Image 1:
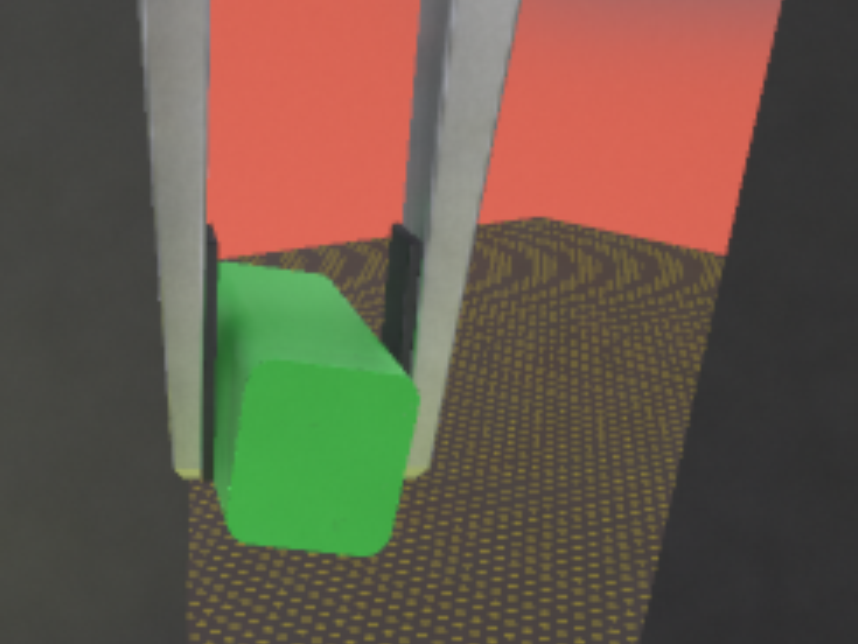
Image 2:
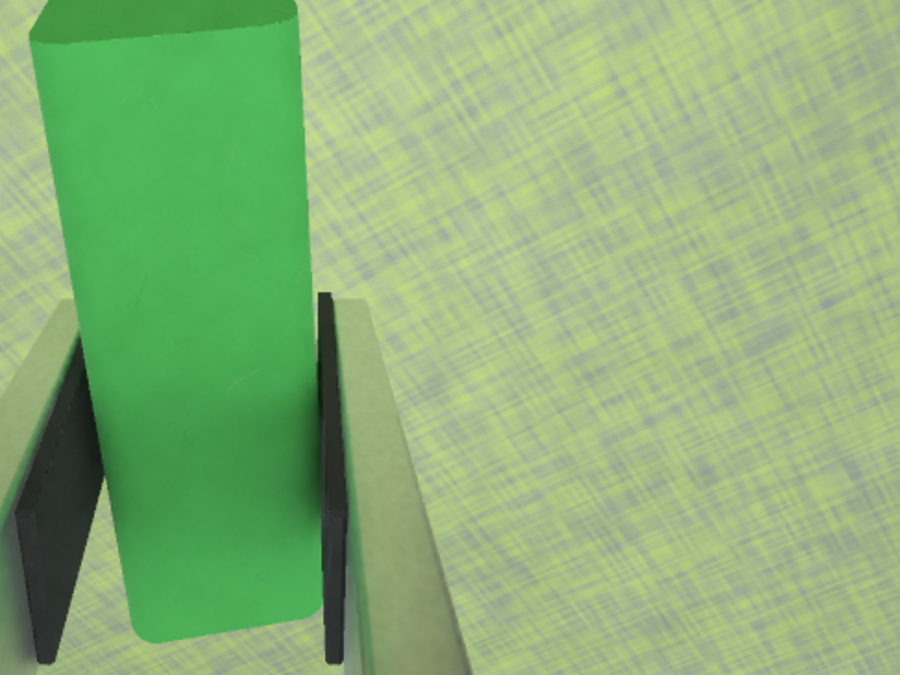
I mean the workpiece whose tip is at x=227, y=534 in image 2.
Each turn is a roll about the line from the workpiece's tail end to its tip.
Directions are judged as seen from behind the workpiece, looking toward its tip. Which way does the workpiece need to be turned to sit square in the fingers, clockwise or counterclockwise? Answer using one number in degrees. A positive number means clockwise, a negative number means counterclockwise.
7

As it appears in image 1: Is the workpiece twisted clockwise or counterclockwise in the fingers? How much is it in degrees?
Clockwise, 7 deg

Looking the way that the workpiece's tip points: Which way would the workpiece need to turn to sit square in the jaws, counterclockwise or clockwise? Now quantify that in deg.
Clockwise, 7 deg

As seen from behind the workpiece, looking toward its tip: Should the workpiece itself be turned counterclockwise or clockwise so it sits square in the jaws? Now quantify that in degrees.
Clockwise, 7 deg
